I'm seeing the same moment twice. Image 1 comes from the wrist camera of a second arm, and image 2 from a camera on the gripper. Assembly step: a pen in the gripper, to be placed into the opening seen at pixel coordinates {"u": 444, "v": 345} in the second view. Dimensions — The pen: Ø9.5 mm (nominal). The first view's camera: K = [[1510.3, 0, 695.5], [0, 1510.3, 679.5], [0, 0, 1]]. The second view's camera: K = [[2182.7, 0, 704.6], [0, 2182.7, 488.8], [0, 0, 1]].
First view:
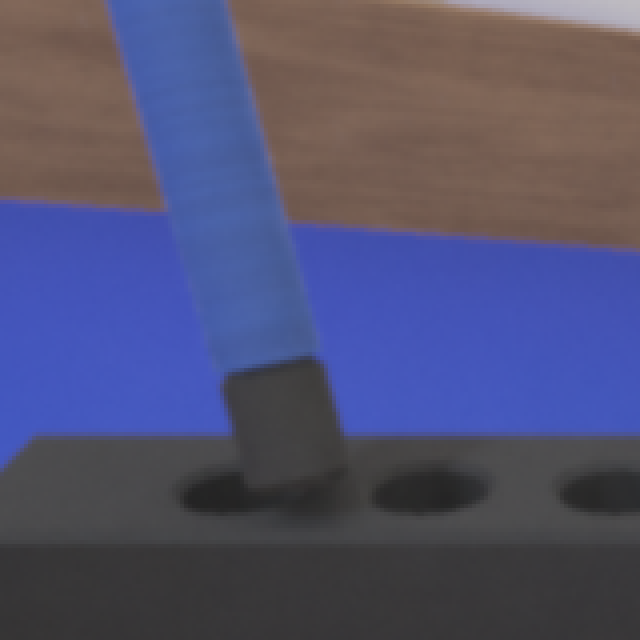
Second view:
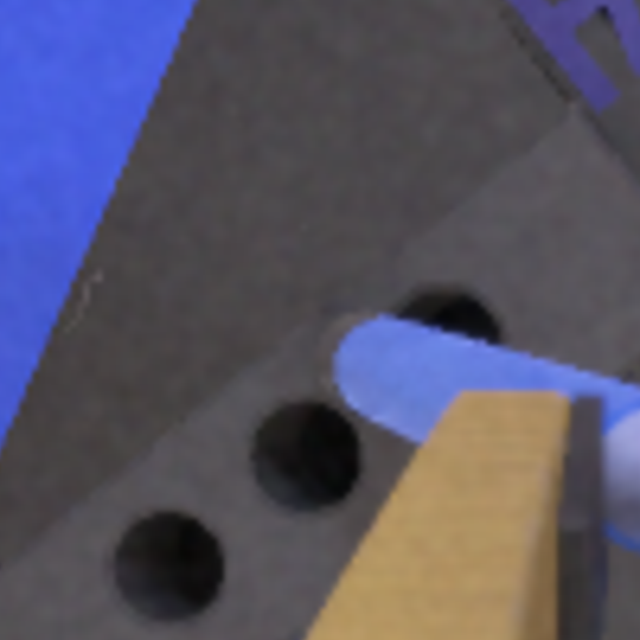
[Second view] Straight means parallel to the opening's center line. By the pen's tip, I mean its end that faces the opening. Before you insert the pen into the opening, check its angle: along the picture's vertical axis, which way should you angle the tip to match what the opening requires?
Down
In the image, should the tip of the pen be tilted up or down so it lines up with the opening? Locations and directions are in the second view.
down
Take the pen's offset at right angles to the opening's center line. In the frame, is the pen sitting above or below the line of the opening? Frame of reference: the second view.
Below
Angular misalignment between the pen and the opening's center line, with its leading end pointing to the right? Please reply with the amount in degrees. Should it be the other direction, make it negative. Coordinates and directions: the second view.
-19
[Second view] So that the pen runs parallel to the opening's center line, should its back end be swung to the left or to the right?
Left
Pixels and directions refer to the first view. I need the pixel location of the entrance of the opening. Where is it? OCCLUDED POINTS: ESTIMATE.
(240, 486)
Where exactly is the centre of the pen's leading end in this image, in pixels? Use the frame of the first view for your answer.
(303, 485)
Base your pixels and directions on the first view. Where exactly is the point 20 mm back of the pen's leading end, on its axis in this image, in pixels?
(240, 261)
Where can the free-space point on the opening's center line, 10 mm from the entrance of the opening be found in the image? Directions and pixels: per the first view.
(222, 383)
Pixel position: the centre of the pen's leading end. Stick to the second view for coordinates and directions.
(362, 359)
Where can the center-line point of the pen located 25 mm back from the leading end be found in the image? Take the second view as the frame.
(419, 381)
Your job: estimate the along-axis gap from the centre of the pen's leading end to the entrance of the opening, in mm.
1.7 mm
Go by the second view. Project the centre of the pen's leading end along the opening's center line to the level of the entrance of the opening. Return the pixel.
(365, 359)
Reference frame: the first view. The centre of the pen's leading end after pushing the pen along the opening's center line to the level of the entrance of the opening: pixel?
(306, 503)
